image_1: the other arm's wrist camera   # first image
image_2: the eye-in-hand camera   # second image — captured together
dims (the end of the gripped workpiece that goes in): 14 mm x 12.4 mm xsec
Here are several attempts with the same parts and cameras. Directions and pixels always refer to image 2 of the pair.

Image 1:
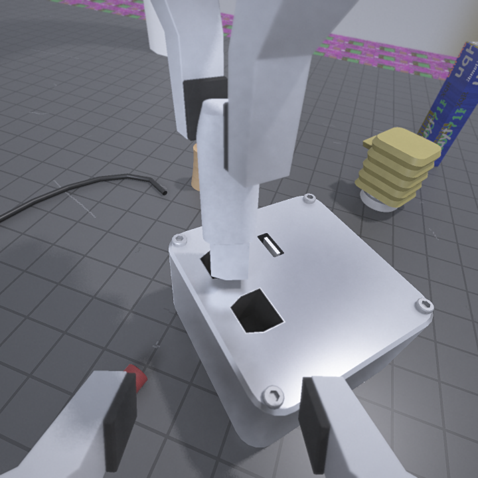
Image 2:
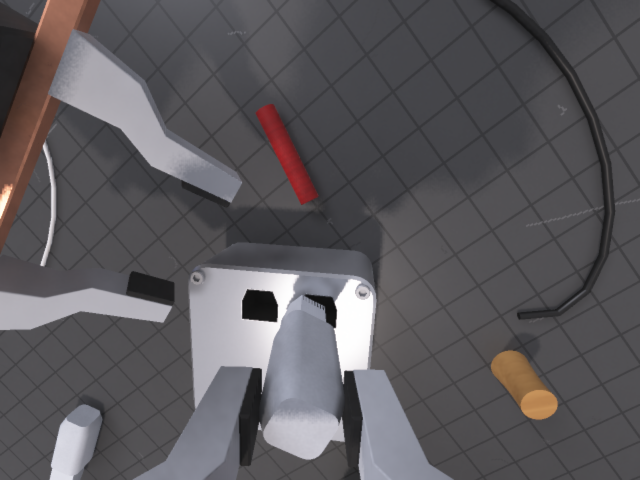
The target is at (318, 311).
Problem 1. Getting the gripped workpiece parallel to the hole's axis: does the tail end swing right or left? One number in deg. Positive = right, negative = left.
-8

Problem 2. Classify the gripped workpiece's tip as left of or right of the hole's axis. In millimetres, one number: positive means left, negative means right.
4.4

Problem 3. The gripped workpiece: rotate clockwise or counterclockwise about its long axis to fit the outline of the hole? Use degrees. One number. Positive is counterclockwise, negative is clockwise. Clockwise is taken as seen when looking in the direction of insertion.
27

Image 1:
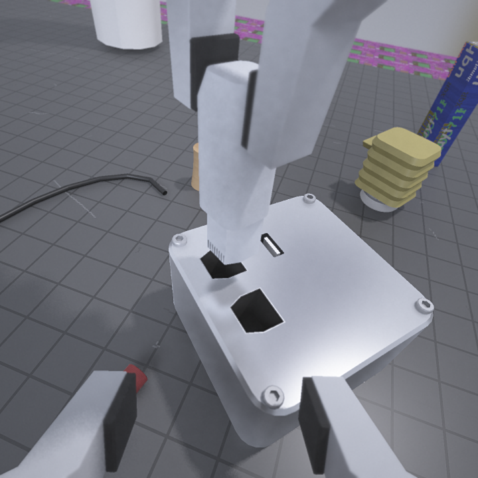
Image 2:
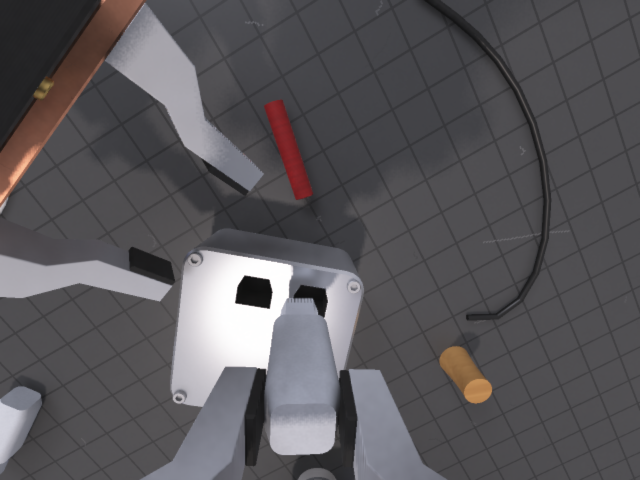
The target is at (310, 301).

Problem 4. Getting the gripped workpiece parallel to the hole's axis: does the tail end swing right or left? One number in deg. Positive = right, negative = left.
-2

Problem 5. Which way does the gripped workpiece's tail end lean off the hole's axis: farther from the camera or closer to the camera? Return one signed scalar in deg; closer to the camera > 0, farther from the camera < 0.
0

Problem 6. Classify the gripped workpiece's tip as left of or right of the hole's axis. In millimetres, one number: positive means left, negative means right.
4.5

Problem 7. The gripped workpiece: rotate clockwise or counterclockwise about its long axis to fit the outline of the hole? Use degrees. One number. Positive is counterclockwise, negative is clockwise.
-9

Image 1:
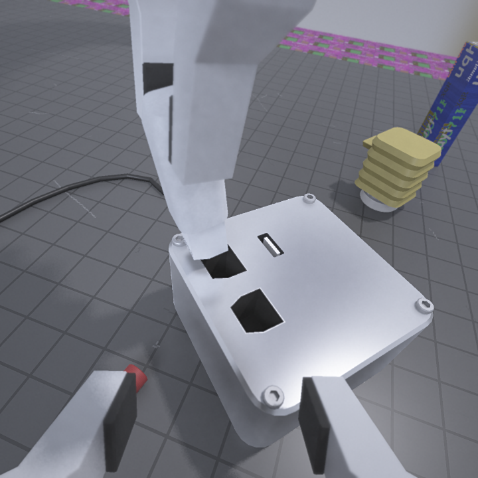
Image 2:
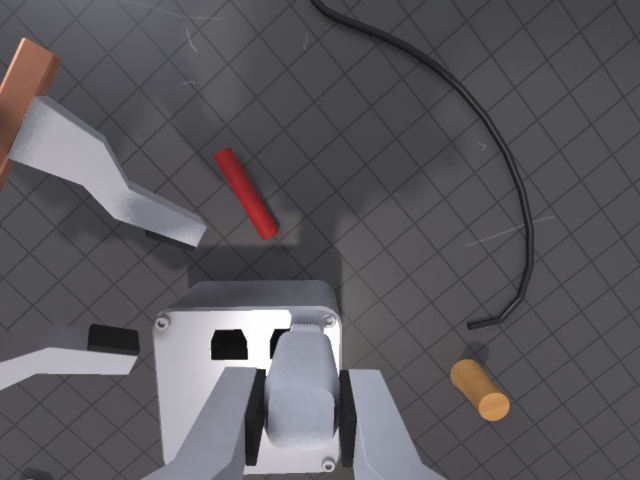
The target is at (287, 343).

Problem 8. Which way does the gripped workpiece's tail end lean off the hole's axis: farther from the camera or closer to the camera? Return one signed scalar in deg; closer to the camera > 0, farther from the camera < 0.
9

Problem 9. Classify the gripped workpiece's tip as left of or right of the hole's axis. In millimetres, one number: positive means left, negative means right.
-6.6

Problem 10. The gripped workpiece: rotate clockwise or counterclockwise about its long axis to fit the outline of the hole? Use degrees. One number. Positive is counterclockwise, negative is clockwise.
3

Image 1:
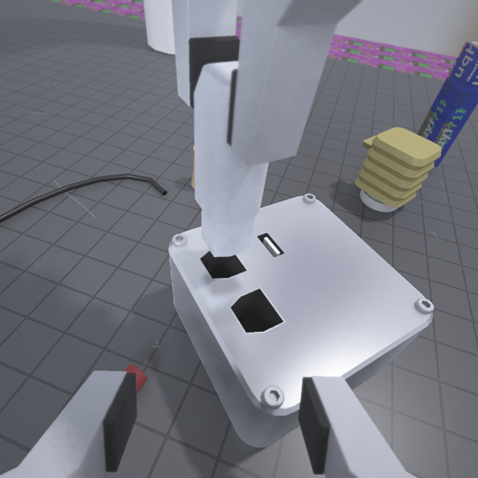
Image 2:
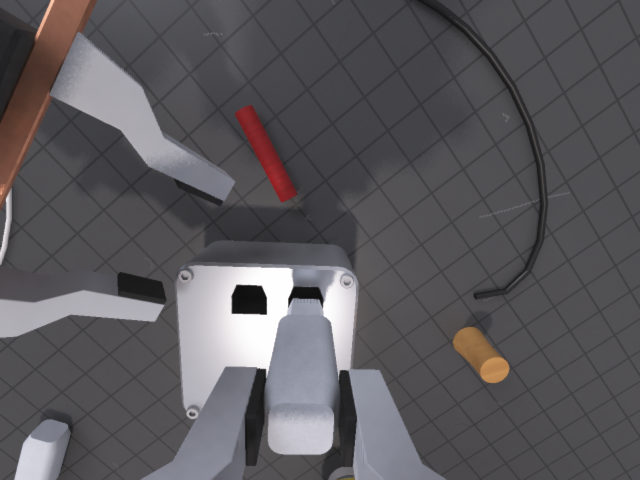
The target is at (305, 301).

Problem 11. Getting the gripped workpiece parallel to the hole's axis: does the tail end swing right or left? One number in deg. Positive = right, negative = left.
0

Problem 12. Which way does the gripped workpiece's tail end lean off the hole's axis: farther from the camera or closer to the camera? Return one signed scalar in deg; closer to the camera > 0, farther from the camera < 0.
0

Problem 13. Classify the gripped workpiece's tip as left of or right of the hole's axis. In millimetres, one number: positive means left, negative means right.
0.0

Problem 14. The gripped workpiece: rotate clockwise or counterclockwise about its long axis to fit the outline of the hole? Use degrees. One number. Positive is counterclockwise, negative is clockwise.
0

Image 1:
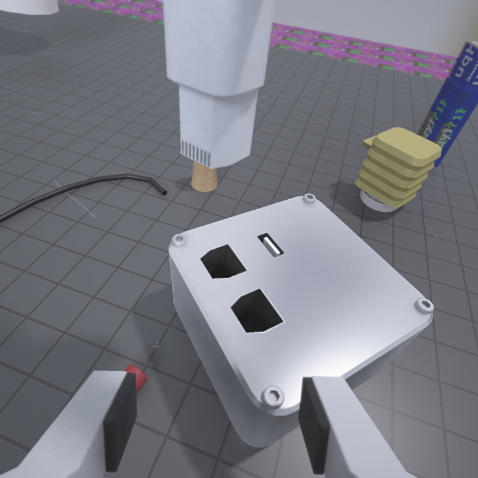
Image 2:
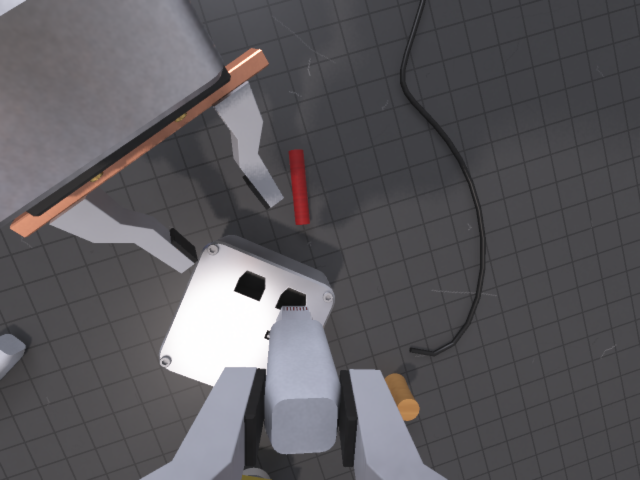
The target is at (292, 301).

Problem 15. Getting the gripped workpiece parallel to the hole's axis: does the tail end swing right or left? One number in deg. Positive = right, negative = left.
-2

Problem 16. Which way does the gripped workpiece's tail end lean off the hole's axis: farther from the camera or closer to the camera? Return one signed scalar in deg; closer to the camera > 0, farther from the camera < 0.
-3

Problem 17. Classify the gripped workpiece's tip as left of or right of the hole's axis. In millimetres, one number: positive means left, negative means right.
-0.9

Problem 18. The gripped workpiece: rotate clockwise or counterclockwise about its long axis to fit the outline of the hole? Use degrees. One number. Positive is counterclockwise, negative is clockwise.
-22
